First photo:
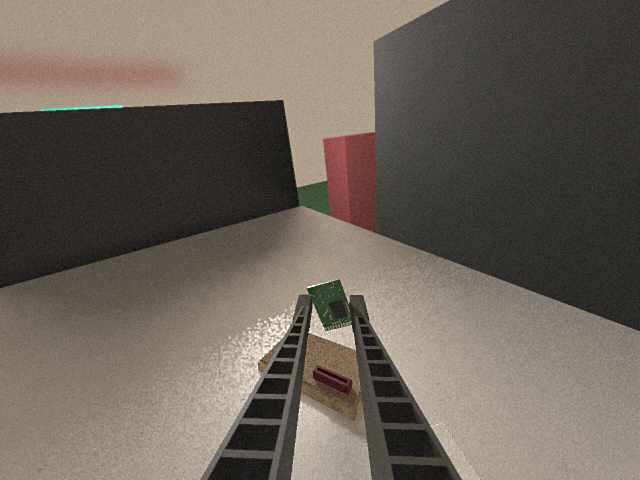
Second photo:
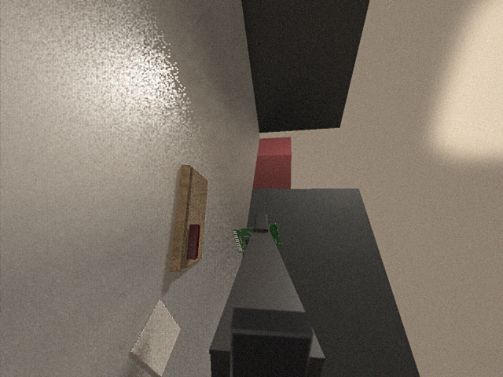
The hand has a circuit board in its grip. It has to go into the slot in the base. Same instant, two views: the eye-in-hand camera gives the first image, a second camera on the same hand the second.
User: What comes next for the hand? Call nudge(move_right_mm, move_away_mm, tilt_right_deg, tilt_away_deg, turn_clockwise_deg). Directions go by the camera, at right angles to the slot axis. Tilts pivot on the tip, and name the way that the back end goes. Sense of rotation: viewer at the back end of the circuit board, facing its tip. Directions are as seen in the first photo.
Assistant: nudge(-7.6, -13.8, 16, 8, 28)
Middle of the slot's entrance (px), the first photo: (331, 375)
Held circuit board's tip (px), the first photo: (340, 327)
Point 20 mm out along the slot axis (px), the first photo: (330, 352)
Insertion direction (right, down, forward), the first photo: [0.05, 0.95, 0.30]
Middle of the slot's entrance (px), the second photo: (197, 241)
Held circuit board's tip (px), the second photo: (235, 241)
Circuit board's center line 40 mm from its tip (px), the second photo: (278, 235)
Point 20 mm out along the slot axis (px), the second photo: (221, 242)
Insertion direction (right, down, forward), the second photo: [-1.00, -0.02, 0.06]
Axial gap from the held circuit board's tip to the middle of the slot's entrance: 29.7 mm
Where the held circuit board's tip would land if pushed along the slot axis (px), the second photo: (203, 240)
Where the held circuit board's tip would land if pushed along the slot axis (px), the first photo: (341, 359)

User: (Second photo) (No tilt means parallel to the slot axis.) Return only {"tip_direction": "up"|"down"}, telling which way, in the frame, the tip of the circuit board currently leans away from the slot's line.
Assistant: {"tip_direction": "down"}

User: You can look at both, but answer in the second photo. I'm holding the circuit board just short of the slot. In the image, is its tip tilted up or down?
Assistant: Down
